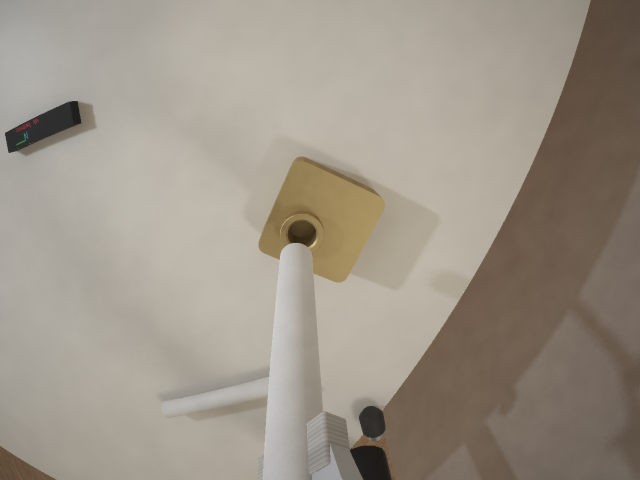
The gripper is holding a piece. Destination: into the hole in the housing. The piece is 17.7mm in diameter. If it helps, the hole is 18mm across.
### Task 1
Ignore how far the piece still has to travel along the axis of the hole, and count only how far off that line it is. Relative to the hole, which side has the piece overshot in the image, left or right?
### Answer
Left
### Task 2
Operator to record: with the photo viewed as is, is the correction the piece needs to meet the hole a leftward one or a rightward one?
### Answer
Rightward
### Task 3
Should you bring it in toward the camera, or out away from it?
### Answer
In toward the camera
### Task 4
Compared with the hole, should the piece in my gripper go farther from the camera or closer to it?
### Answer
It should go closer to the camera.
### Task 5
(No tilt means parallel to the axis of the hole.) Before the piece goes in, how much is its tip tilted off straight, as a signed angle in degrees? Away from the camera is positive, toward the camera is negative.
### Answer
-6°
